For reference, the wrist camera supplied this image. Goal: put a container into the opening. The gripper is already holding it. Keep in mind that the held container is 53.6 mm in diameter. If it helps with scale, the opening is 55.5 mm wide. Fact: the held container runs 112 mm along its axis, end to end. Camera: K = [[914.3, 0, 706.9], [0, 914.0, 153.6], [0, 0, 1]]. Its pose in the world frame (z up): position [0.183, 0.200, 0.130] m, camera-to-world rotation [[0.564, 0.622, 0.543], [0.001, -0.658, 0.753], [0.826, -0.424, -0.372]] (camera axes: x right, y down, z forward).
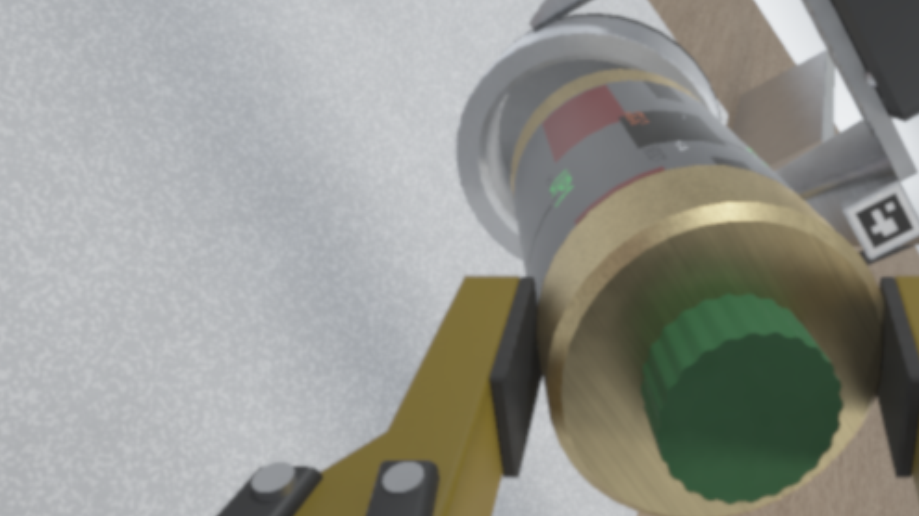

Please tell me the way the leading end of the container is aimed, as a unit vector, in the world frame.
[0.18, 0.88, -0.43]

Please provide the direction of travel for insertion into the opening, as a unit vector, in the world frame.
[0.29, 0.93, -0.20]

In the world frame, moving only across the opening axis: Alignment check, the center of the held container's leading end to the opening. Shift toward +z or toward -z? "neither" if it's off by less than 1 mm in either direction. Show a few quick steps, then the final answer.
Move to the right ≈ -8.0 mm, along [0.77, -0.10, 0.63]
Move away from the viewer ≈ 4.7 mm, along [0.57, -0.34, -0.75]
z: -8.0 × 0.63 + 4.7 × -0.75 = -8.6 mm
=> -z

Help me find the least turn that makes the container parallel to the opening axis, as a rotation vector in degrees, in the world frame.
[13, -5, -5]

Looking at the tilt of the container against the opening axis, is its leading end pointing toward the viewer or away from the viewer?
Away

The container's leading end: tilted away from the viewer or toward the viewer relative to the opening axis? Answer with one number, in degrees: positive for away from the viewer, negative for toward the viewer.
8

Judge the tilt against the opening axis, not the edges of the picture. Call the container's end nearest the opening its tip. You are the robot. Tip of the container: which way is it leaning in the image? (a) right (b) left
b

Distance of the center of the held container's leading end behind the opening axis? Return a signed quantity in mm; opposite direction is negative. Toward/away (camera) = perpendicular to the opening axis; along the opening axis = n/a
-4.7

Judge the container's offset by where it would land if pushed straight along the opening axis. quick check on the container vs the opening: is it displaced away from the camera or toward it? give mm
toward the camera, 4.7 mm
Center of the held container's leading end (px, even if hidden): (619, 172)
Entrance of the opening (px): (589, 163)
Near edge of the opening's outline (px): (617, 65)
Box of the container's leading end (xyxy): [519, 76, 714, 264]
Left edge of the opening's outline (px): (486, 133)
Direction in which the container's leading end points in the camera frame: [-0.25, -0.28, 0.93]
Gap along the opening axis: 12.3 mm
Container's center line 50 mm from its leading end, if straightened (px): (596, 265)
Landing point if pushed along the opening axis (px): (623, 155)
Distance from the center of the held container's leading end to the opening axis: 9.3 mm
